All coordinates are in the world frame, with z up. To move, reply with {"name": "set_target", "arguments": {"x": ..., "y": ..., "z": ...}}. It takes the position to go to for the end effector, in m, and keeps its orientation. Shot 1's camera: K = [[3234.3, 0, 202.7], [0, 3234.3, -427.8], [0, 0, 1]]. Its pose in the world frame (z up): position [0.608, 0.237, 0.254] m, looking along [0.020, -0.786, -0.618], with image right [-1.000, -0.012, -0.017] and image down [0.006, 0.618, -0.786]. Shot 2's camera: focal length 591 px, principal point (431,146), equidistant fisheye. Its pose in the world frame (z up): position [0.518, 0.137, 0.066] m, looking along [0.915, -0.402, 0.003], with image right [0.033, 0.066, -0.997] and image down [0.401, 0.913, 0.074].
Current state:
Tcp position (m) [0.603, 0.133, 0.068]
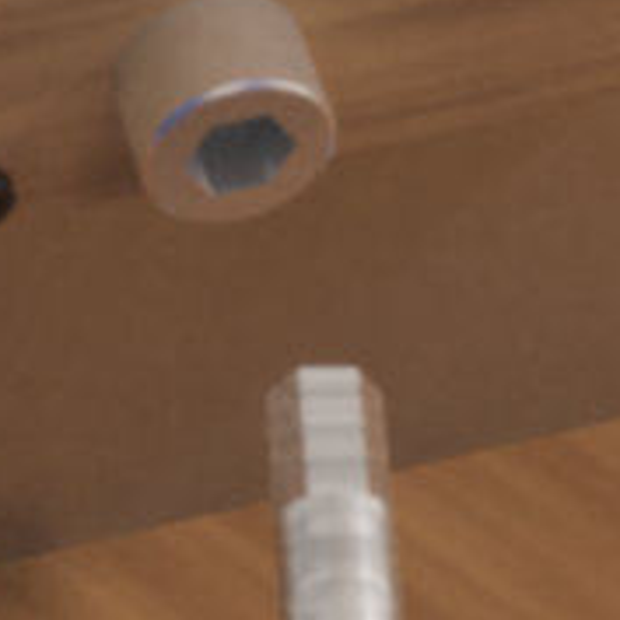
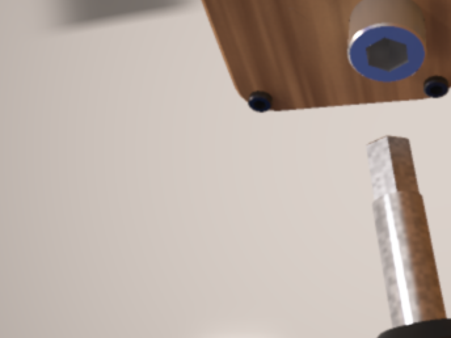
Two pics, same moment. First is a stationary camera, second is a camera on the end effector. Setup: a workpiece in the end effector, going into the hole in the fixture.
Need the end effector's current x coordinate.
0.603
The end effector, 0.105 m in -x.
{"name": "set_target", "arguments": {"x": 0.498, "y": 0.133, "z": 0.068}}
